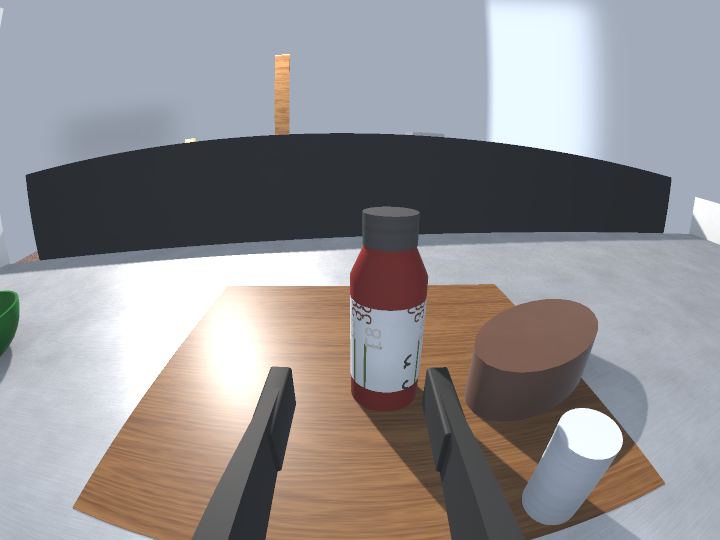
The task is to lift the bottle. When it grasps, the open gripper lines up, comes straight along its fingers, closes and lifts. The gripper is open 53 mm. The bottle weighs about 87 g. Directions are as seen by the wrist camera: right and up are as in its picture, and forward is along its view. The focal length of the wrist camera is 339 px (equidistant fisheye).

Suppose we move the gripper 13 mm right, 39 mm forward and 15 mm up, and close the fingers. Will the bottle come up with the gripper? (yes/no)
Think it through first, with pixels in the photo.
Open fingertips: [331, 334] and [435, 333]
Their height above the table: 50 mm
Way in: clear.
The fingers overlap it by 5 mm from their tips.
They only catch its edge, so the first finger pushes it aside.
Answer: no

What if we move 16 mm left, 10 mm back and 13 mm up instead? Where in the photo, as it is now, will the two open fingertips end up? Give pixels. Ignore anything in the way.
[247, 361] and [387, 365]

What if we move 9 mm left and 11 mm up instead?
[272, 359] and [403, 361]

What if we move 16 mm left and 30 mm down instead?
[262, 446] and [383, 451]
